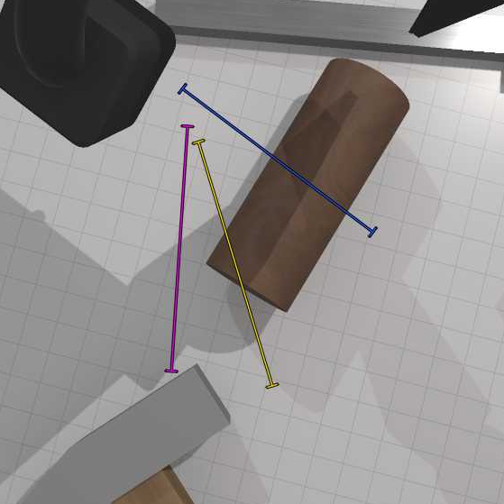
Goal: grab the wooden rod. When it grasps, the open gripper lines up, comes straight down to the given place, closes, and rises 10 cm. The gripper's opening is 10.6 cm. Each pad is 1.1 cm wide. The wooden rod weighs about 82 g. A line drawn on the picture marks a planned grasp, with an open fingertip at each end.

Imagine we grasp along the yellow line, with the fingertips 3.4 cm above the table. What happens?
It slips out as the fingers close.
